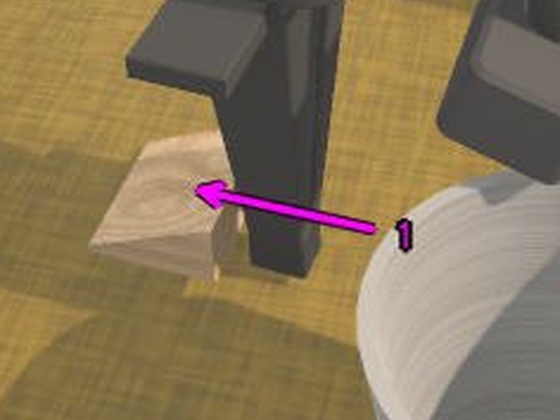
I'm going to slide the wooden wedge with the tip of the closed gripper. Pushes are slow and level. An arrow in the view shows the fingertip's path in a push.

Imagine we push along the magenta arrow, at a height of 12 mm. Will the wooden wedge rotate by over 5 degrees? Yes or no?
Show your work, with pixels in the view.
The push goes from (372, 228) to (200, 190).
In the view, it goes mostly left.
The center of mass is at (193, 198). Projected to the push's height, it's at (192, 188).
The push's line passes through the center of mass.
Pushing left, through the center of mass, slides it with almost no turn.
Answer: No
